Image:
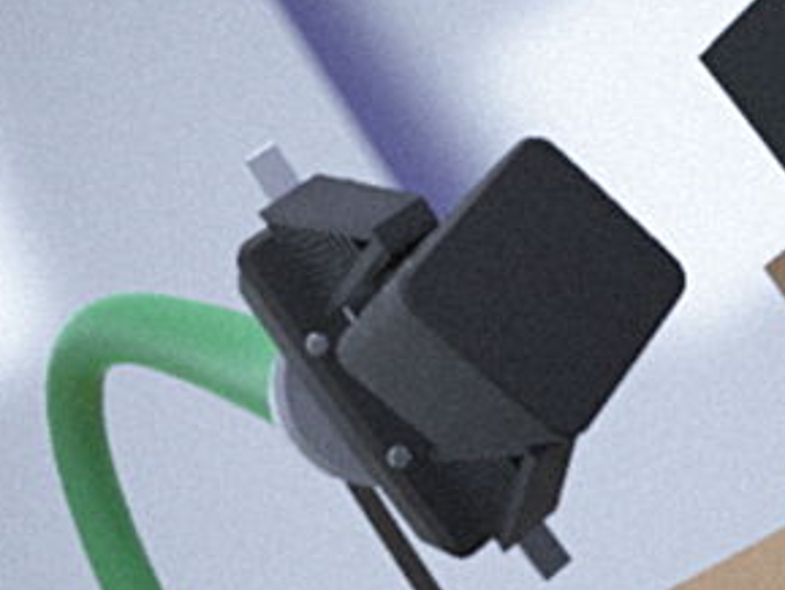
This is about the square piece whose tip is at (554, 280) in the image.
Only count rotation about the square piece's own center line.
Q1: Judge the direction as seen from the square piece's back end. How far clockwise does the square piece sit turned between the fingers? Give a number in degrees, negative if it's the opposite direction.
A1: 14
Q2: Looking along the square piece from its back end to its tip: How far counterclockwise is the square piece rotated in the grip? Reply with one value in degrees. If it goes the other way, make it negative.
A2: -14
